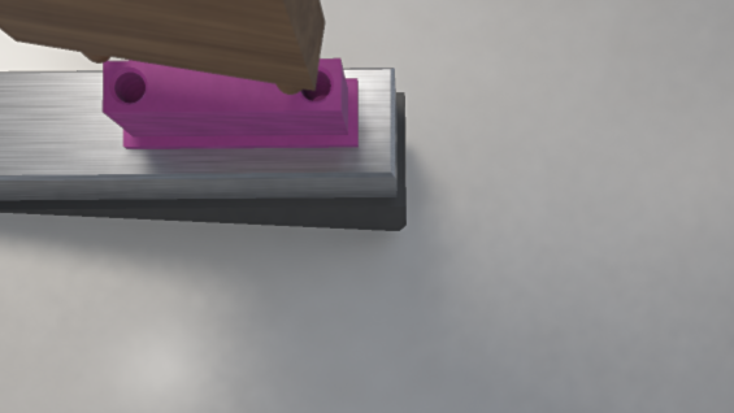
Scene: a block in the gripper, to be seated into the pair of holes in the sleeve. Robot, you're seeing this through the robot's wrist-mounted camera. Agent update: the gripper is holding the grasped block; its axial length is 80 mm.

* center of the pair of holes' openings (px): (221, 85)
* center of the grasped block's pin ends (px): (195, 65)
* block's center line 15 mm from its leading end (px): (163, 22)
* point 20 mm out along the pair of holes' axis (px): (181, 27)
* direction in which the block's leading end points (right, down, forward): [-0.01, -0.01, 1.00]
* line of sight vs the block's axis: 29°
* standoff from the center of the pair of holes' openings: 3.7 mm
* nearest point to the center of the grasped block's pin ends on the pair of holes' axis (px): (215, 76)
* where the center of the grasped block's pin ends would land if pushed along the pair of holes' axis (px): (202, 74)
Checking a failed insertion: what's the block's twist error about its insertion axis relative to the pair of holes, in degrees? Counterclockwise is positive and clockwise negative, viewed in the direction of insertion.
-9°
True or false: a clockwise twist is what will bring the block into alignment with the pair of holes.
False
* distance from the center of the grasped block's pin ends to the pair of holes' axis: 4.0 mm
